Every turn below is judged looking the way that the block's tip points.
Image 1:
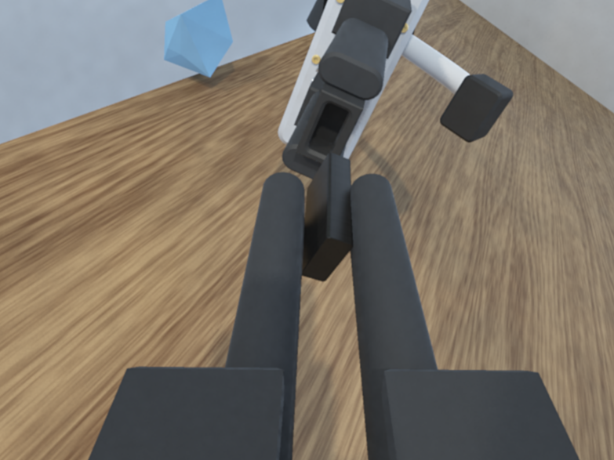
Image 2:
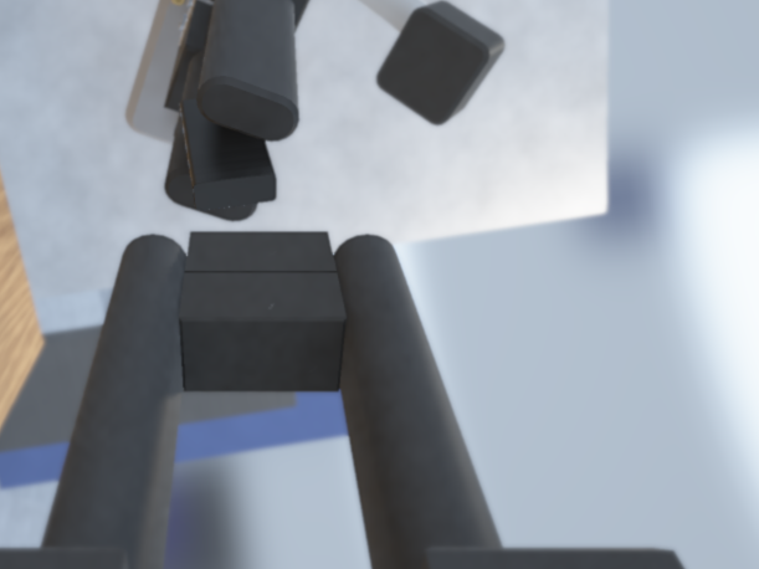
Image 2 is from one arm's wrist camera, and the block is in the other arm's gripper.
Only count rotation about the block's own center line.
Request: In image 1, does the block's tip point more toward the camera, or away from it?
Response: Away
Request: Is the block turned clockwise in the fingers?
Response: Yes
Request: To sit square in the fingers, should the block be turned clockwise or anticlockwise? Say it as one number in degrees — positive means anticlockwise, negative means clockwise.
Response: +23
